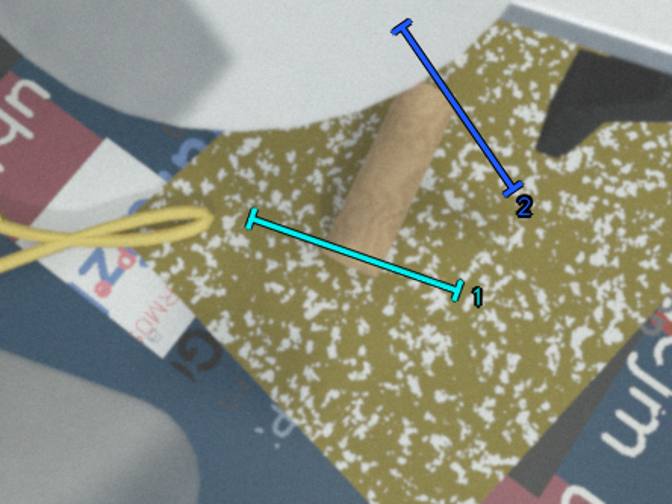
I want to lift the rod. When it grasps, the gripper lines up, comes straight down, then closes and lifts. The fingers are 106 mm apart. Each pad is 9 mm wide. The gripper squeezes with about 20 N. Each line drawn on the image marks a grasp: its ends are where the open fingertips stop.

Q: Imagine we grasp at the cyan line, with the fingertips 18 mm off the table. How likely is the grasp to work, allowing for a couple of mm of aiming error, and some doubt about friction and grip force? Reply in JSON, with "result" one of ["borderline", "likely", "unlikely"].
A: {"result": "likely"}
